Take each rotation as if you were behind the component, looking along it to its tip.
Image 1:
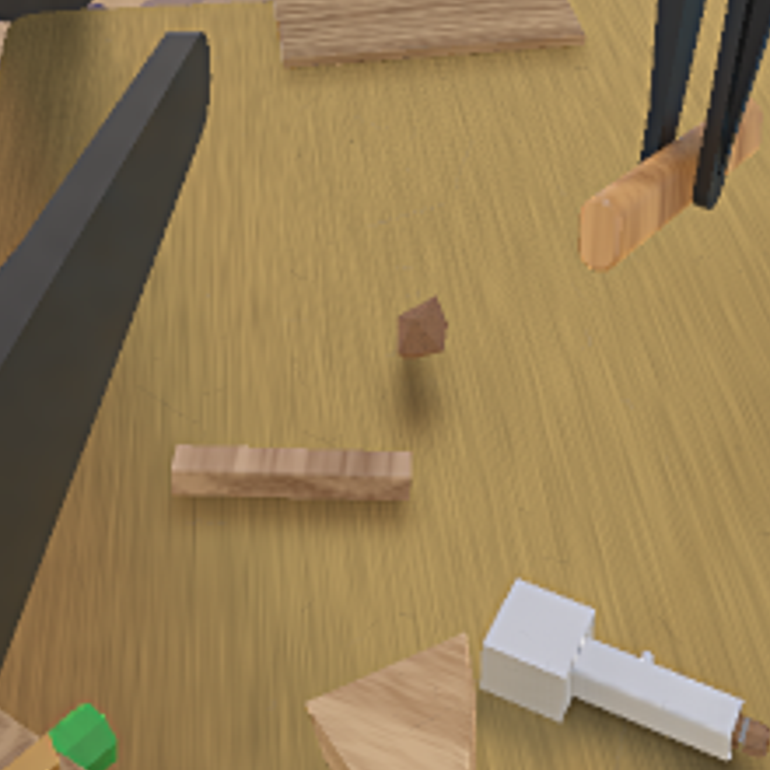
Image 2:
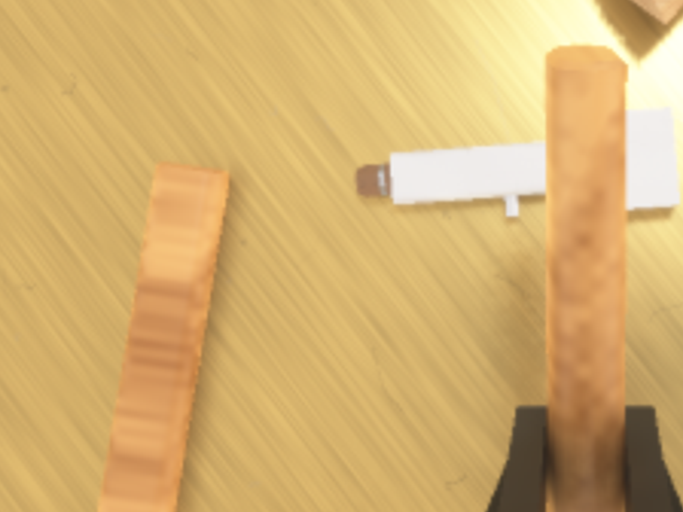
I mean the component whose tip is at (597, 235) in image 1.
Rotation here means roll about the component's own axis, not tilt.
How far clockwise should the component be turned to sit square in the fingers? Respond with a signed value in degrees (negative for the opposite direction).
-8
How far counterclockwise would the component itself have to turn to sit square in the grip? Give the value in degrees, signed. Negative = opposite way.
8
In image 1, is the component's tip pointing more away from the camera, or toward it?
Toward
